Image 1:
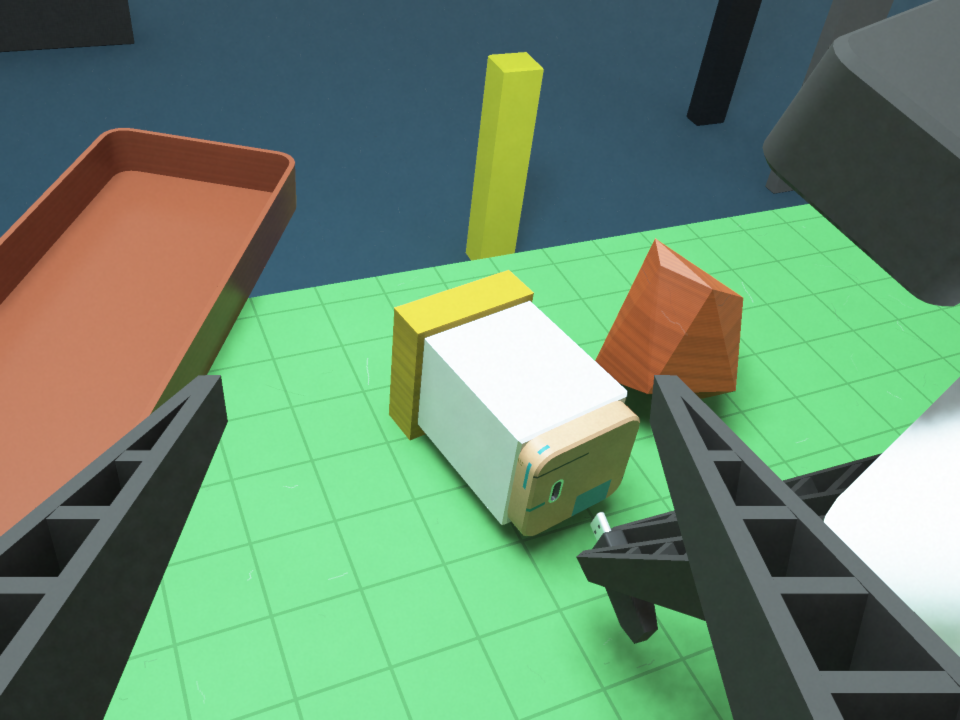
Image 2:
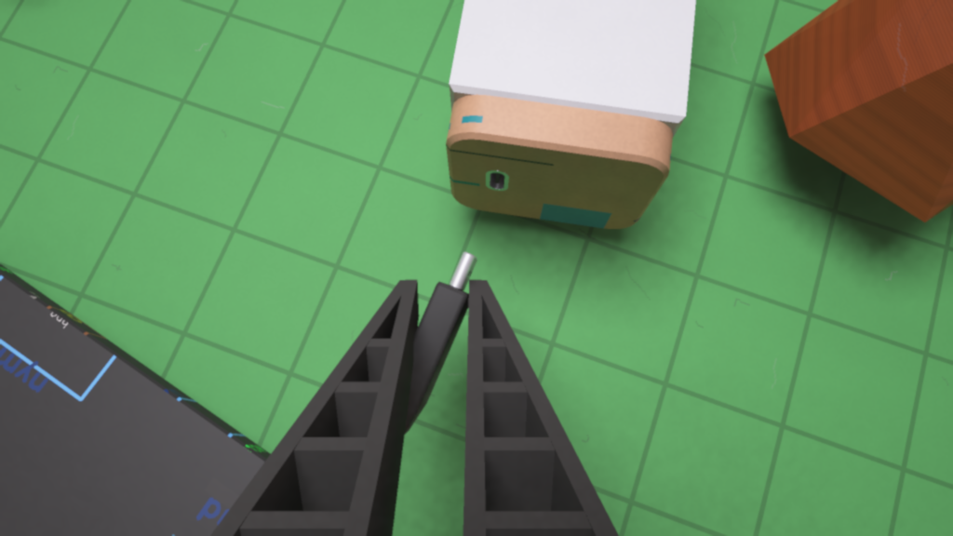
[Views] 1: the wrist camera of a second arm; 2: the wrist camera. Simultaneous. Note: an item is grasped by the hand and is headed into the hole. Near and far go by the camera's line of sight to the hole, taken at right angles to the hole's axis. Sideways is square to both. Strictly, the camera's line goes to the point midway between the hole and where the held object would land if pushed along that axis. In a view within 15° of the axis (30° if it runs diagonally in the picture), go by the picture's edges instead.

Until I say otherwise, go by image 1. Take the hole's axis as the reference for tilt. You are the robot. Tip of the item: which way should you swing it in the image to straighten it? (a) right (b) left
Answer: b
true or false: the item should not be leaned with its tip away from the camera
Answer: false
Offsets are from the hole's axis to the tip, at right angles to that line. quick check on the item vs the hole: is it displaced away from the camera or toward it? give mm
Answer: toward the camera, 9.4 mm
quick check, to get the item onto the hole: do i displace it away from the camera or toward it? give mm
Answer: away from the camera, 9.4 mm
